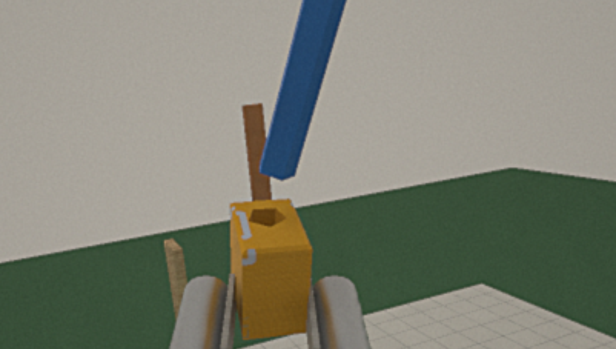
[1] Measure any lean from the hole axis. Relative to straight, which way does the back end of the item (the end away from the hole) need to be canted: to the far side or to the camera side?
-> Camera side
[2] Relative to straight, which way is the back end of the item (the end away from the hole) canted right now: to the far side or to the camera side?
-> Far side
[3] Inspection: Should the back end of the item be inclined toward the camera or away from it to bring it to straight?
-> The back end should be inclined 3° toward the camera.
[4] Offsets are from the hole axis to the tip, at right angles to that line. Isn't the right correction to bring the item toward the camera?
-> Yes
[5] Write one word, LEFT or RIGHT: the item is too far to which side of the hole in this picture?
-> RIGHT
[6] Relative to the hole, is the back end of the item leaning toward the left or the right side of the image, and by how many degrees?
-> Toward the right side, 13 degrees
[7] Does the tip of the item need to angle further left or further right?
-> Further right
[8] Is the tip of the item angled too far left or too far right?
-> Too far left
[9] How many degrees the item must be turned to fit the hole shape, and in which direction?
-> 8° clockwise
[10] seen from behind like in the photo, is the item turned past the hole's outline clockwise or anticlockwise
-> anticlockwise
